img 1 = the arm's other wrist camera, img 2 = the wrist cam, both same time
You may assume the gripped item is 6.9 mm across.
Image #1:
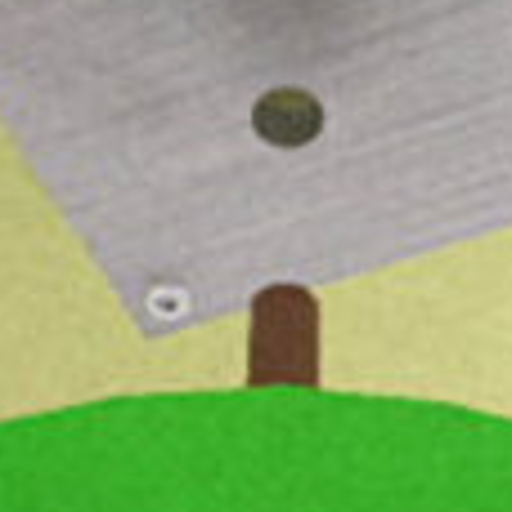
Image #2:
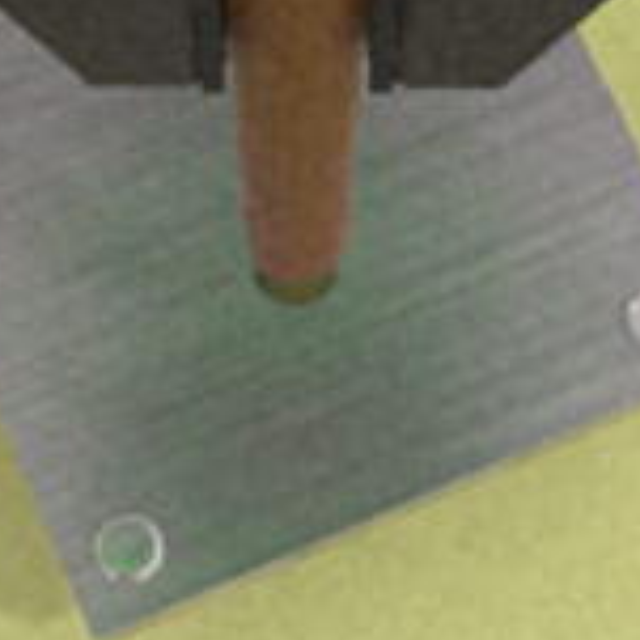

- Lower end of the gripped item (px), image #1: (284, 309)
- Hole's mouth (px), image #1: (287, 118)
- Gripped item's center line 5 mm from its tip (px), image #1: (284, 344)
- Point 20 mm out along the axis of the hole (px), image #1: (285, 238)
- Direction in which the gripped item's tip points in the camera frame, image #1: [0.01, -0.71, 0.70]
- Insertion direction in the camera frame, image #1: [0.01, -0.71, 0.70]
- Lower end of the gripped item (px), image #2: (296, 233)
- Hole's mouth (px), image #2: (295, 262)
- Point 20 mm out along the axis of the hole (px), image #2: (295, 163)
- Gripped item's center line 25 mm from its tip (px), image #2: (296, 51)
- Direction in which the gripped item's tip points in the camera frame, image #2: [-0.01, 0.18, 0.98]
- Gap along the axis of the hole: 23 mm
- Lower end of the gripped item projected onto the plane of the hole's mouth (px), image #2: (296, 335)
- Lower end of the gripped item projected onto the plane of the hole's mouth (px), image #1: (287, 168)
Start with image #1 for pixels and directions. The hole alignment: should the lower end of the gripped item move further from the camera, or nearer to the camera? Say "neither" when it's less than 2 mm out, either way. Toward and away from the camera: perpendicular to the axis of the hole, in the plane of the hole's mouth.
Nearer
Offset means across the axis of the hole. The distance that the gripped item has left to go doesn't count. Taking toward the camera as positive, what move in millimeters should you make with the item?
6 mm
